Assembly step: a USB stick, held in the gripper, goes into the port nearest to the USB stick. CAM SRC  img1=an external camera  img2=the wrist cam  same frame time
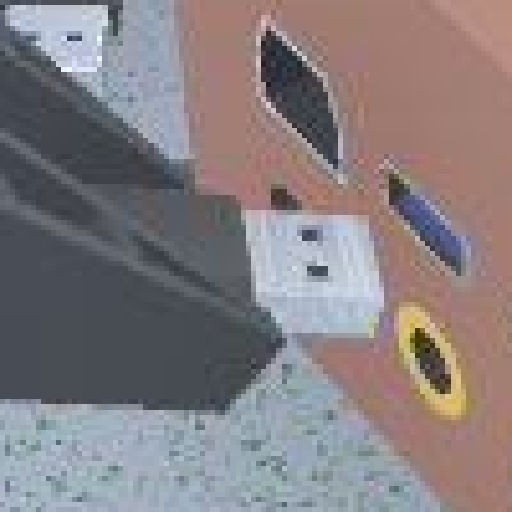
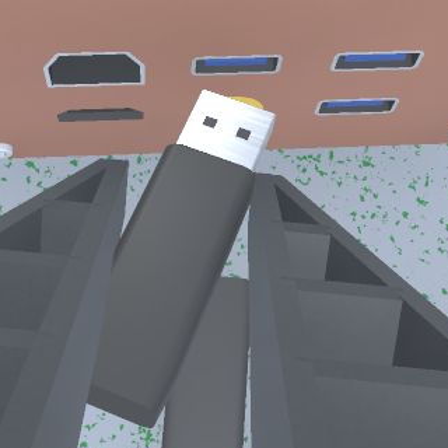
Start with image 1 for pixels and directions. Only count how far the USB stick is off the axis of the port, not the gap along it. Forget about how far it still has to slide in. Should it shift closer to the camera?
Yes
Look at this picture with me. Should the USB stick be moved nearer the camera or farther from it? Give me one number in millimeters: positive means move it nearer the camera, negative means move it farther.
+2.4 mm
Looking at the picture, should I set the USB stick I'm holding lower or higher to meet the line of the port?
higher
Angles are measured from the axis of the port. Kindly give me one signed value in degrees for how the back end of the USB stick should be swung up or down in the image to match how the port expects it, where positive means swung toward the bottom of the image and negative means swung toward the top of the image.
+27°
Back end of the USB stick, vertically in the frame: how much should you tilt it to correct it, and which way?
27°, down
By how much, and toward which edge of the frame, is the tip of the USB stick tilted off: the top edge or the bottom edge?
27° toward the bottom edge
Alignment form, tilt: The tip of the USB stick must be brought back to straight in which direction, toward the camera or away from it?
The tip must be brought back 7° away from the camera.
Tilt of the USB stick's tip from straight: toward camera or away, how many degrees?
Toward, 7°
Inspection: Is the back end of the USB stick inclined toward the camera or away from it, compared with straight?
The back end is inclined 7° away from the camera.
